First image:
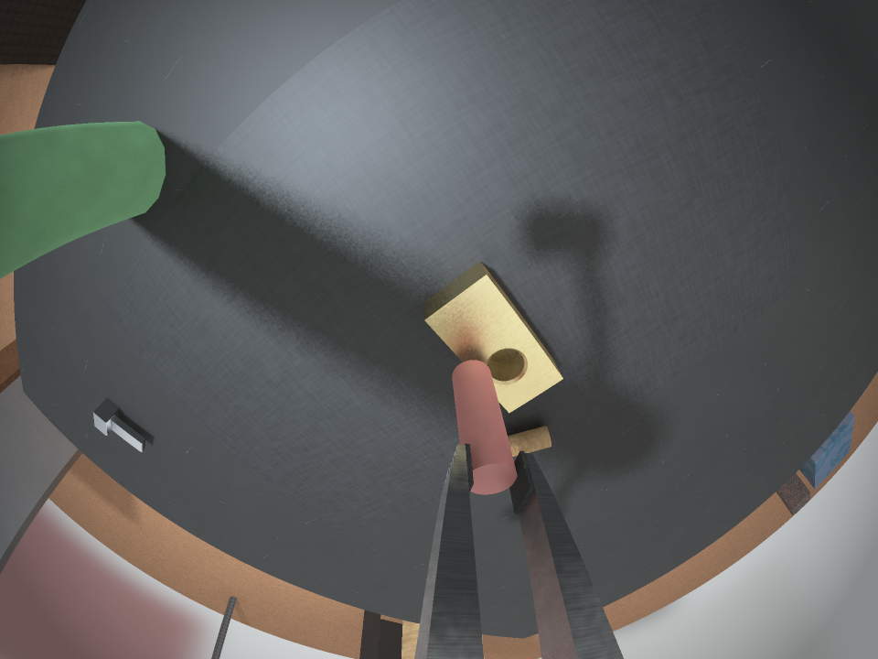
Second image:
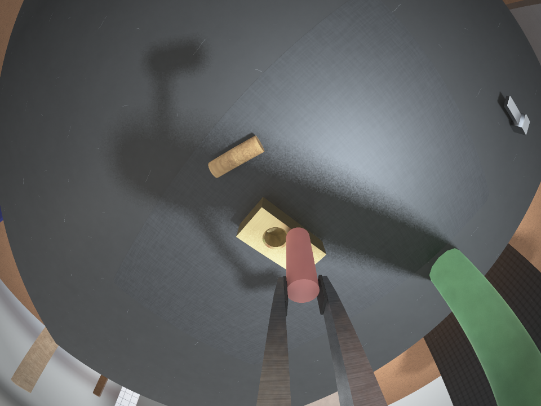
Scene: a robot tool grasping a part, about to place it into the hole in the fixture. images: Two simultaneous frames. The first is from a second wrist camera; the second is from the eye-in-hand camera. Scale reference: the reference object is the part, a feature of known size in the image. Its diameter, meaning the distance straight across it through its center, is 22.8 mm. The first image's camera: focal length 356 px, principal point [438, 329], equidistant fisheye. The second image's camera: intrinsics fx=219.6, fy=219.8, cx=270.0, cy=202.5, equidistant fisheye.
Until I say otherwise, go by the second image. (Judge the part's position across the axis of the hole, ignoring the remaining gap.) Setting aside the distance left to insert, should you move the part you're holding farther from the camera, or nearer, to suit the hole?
Farther
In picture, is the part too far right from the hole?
Yes
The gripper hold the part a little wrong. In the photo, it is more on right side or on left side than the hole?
Right side
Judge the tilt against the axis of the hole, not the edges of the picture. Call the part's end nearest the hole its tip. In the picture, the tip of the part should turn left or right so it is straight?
left
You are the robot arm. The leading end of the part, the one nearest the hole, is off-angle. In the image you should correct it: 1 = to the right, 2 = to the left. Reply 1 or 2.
2
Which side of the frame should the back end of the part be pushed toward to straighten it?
Right
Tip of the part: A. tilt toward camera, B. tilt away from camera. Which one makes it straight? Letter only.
A
